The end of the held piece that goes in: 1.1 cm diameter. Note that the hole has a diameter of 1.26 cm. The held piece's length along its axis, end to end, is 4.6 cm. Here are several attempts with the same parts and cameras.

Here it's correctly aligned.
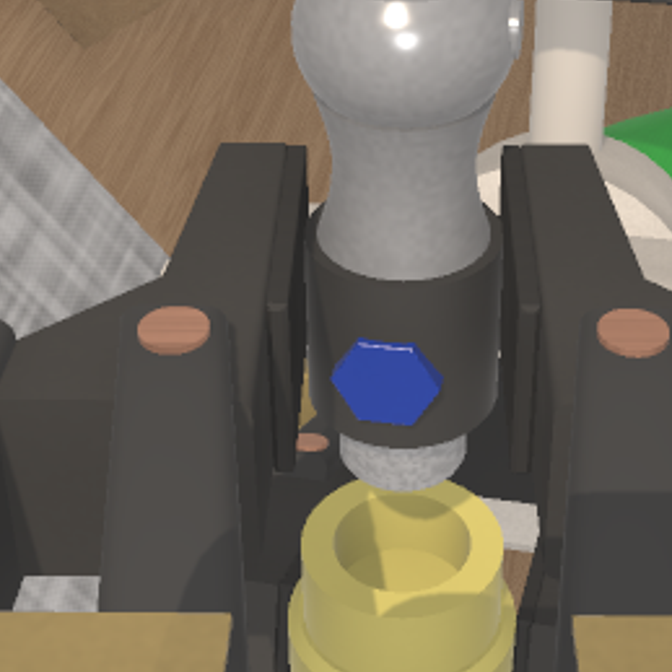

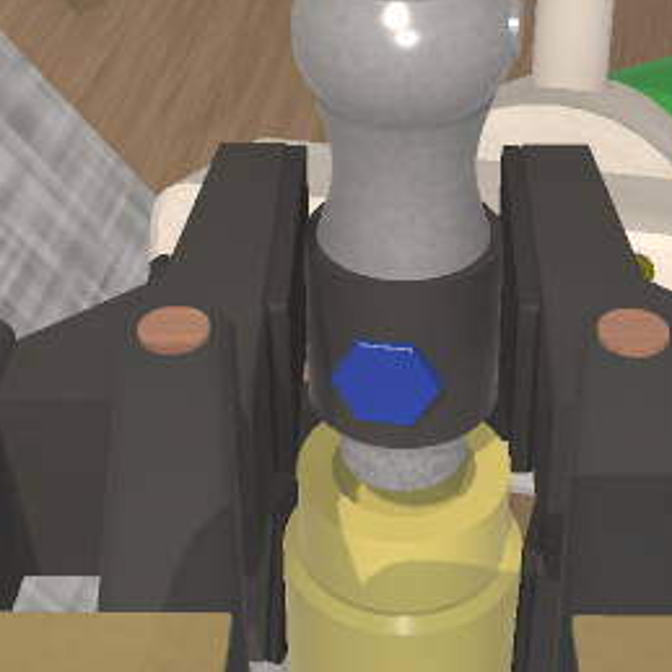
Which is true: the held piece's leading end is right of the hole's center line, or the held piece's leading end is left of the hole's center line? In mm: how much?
Left, 0.1 mm
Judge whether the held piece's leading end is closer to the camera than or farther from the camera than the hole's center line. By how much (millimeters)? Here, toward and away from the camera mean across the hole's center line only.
Farther, 1.6 mm
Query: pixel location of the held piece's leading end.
(402, 450)

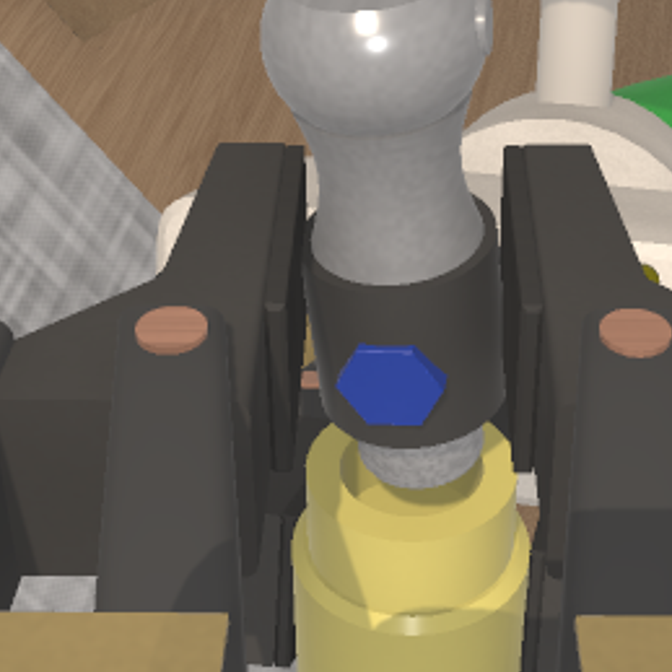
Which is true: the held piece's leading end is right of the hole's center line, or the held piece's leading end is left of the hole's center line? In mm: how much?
Right, 0.9 mm
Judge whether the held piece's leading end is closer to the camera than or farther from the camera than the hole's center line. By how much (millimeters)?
Farther, 1.8 mm
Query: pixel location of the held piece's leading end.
(421, 446)

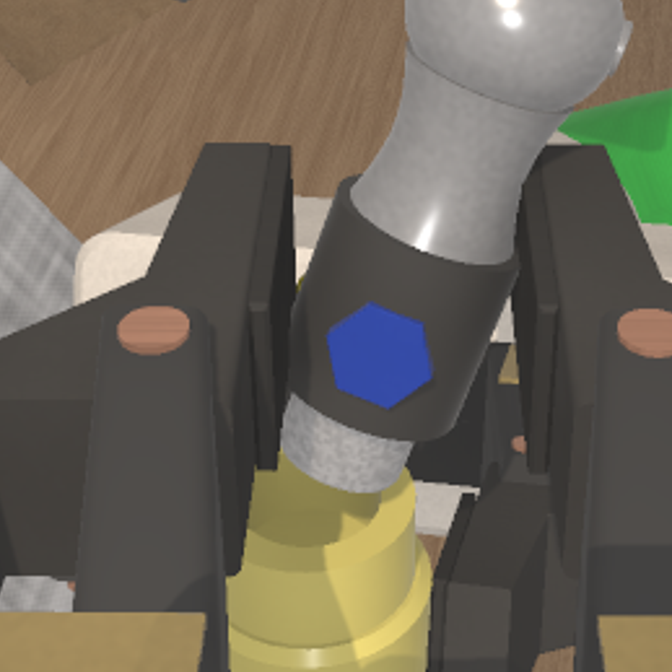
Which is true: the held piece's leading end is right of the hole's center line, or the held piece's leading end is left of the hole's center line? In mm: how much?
Right, 2.6 mm
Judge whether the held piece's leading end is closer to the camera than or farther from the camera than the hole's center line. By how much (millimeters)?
Closer, 0.2 mm
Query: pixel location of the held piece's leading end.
(338, 454)

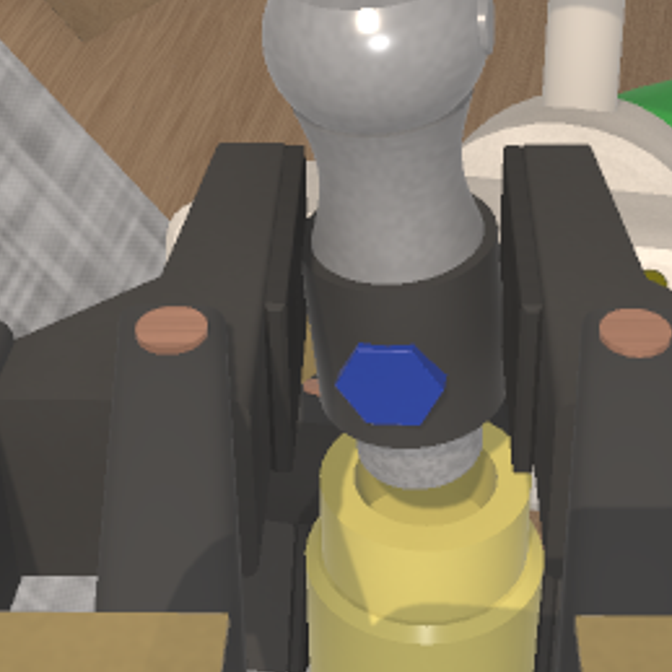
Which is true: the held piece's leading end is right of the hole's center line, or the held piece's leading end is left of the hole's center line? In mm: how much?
Left, 0.5 mm
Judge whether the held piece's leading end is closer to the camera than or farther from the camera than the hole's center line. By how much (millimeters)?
Farther, 1.8 mm
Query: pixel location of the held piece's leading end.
(420, 447)

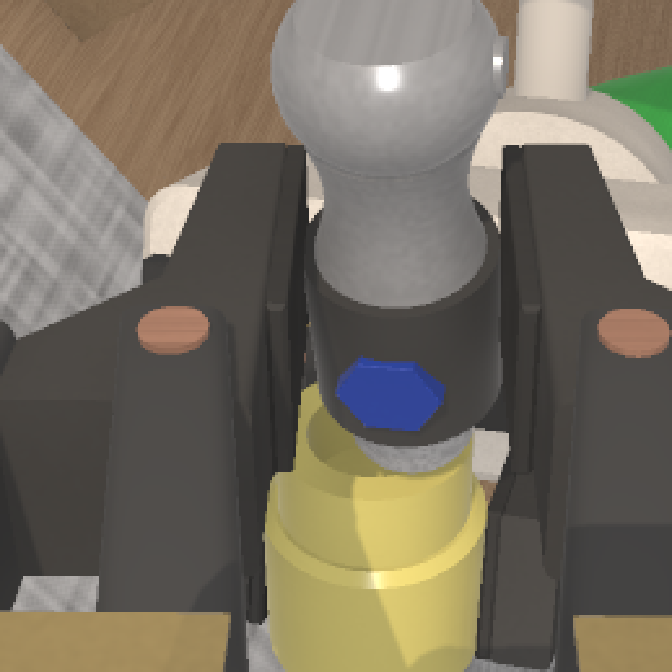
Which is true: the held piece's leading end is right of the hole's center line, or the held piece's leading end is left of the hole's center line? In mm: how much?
Right, 3.6 mm
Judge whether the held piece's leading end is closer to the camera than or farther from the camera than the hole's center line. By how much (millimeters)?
Closer, 2.9 mm
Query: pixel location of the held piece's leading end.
(413, 425)

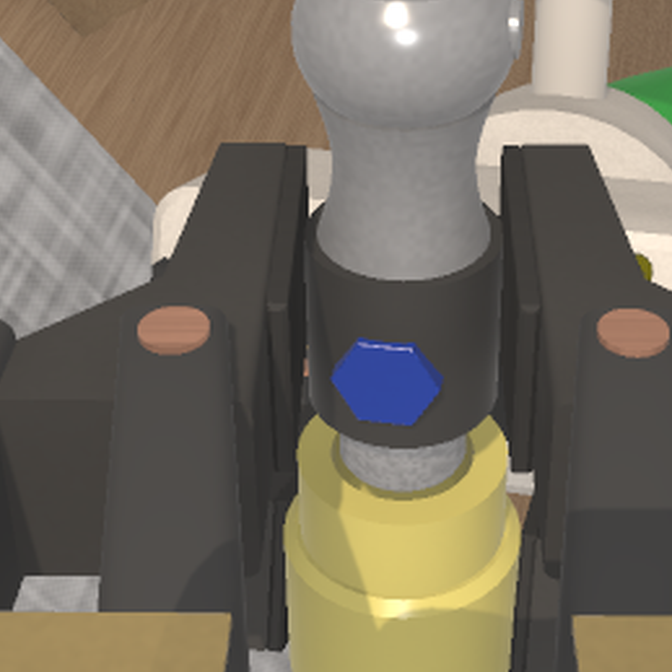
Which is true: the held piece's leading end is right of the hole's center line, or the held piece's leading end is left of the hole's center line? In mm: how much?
0.0 mm
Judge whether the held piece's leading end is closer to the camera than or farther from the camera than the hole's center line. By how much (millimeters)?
Closer, 0.1 mm
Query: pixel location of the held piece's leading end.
(402, 450)

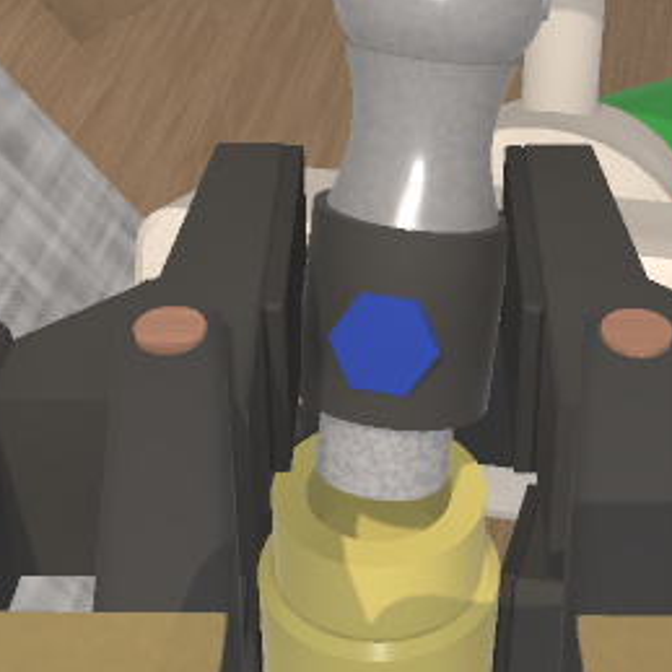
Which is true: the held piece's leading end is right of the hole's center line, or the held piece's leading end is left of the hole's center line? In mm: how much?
Right, 0.2 mm
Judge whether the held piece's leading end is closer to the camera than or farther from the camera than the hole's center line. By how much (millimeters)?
Closer, 2.5 mm
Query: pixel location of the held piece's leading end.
(380, 473)
